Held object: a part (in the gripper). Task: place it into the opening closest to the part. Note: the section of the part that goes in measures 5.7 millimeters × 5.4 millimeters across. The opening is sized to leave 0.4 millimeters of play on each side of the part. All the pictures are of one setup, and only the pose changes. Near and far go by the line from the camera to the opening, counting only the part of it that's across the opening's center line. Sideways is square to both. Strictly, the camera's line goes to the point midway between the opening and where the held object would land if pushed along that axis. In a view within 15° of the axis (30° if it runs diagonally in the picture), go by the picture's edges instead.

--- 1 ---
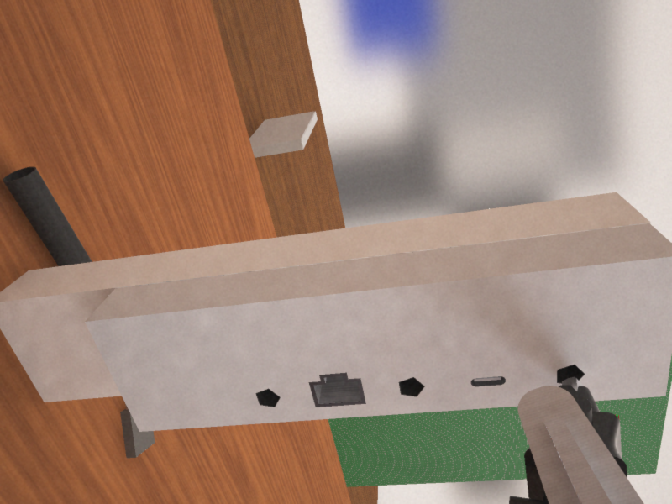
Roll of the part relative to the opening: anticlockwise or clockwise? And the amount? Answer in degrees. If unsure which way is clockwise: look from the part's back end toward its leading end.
Anticlockwise, 3°
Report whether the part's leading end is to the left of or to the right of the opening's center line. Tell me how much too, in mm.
Right, 0.1 mm
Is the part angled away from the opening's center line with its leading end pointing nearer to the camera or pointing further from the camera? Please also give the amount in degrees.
Further, 16°
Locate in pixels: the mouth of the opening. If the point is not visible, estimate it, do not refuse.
(569, 375)

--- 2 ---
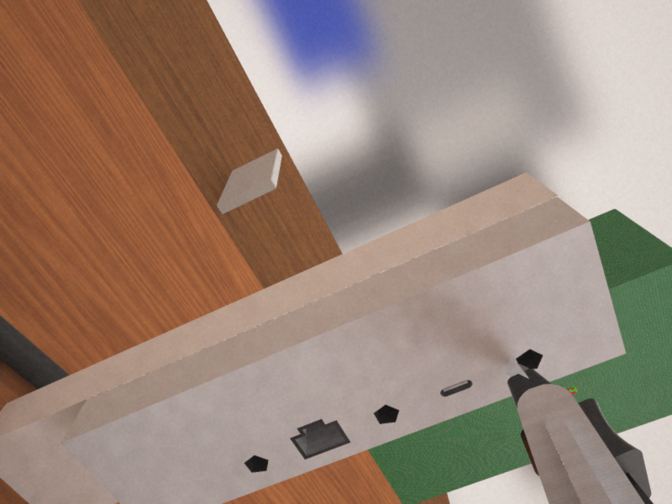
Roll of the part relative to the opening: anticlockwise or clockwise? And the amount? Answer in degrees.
Clockwise, 1°
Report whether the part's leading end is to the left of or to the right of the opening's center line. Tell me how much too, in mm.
Left, 4.4 mm
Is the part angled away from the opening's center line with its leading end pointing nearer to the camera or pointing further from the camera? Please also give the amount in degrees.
Nearer, 4°
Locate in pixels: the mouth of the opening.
(529, 360)
